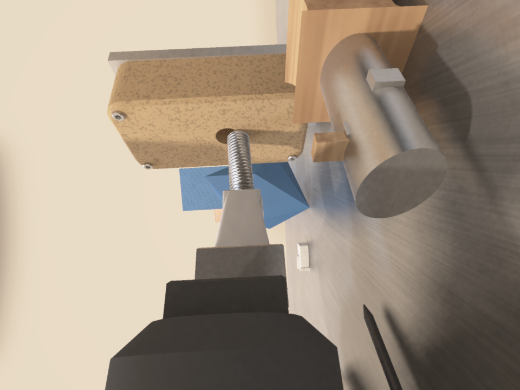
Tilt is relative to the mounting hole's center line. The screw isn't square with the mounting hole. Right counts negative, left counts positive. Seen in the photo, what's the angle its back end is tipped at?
-2°

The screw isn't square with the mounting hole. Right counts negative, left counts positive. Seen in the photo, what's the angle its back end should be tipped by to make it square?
2°

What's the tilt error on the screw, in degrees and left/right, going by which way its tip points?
2° left

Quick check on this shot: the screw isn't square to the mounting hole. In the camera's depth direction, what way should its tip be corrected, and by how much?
Toward the camera, 3°

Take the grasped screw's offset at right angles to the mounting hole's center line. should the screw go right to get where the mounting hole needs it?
no
